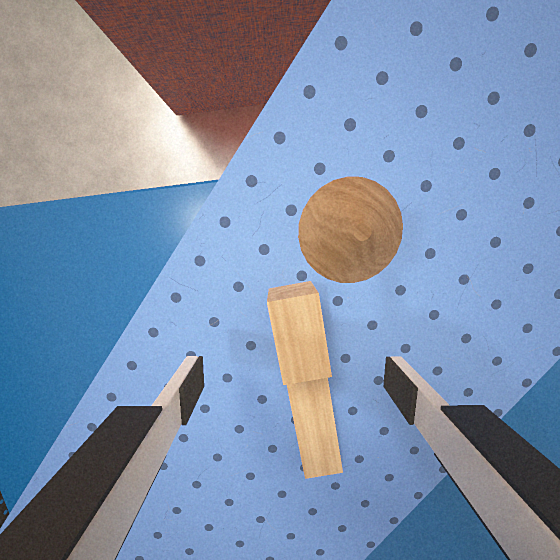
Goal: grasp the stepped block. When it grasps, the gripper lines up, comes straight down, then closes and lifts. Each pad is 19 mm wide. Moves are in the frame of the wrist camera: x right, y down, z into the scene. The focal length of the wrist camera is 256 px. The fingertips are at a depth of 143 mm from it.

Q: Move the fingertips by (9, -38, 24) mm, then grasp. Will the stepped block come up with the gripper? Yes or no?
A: Yes
